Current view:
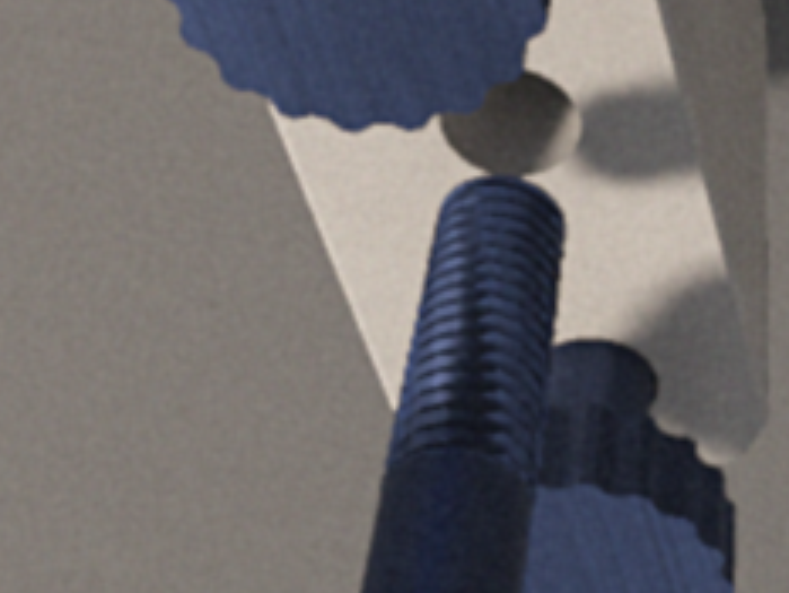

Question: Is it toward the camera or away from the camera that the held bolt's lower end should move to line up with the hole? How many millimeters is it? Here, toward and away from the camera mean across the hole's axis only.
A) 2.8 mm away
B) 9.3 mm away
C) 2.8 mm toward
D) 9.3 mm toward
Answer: C
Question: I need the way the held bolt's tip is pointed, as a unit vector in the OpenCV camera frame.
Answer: [0.08, -0.56, 0.83]
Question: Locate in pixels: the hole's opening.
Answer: (509, 122)
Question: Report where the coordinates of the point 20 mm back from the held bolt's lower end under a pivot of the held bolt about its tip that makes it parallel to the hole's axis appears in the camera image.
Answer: (468, 428)
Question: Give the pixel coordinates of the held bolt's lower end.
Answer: (502, 221)
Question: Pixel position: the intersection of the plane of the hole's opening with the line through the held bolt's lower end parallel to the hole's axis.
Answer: (513, 152)
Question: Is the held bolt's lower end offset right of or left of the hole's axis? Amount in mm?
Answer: 0.7 mm right
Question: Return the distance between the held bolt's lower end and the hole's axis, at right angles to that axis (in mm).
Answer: 2.9
